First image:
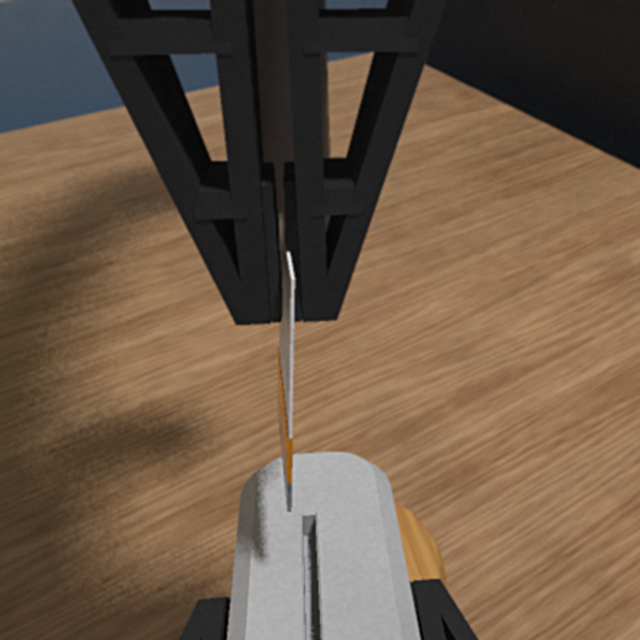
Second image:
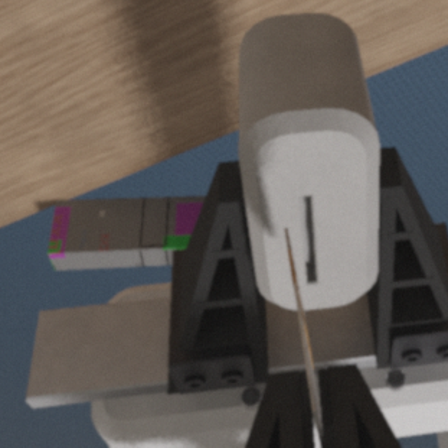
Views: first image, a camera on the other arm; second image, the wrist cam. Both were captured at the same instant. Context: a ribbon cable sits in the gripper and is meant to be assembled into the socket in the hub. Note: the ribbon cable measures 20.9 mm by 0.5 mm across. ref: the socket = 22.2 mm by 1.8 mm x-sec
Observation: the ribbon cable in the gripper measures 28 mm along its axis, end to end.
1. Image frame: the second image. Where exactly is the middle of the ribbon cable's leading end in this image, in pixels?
(295, 273)

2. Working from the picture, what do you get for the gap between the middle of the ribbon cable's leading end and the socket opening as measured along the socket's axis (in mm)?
13 mm

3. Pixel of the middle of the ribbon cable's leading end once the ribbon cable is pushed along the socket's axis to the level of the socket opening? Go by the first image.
(289, 532)

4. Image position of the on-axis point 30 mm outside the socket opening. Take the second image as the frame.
(323, 405)

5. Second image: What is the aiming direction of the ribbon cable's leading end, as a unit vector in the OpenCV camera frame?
[-0.20, -0.61, 0.76]

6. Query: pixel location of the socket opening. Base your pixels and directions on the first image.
(310, 573)

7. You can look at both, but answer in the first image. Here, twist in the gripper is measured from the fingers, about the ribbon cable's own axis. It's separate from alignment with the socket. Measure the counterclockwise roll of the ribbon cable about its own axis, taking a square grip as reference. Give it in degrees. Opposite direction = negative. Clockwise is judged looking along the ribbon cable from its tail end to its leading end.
4

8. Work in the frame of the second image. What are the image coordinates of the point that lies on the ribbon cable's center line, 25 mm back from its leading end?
(319, 428)

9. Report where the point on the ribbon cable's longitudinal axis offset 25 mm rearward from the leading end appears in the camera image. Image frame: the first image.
(285, 271)

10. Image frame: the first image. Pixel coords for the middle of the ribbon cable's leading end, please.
(283, 456)

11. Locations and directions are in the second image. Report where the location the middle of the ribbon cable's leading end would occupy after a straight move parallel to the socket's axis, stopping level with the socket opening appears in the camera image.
(290, 213)

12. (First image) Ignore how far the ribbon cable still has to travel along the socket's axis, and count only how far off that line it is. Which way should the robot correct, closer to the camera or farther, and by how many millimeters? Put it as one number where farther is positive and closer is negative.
-8 mm

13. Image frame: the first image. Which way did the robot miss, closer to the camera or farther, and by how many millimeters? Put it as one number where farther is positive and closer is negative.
+8 mm

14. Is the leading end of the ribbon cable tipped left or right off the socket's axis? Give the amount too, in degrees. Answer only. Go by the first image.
Left, 4°

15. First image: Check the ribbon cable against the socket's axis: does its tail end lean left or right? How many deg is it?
Right, 4°

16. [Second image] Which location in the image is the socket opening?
(309, 242)

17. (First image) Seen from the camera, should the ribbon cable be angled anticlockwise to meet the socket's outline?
No

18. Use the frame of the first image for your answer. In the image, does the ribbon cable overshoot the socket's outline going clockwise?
No.

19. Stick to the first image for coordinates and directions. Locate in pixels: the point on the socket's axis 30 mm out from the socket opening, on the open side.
(298, 363)

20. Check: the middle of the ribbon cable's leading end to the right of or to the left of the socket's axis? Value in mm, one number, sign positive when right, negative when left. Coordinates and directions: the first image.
-2

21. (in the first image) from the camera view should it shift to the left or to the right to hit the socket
to the right

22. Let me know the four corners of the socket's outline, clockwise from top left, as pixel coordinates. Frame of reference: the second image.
(300, 197), (311, 196), (317, 283), (307, 284)
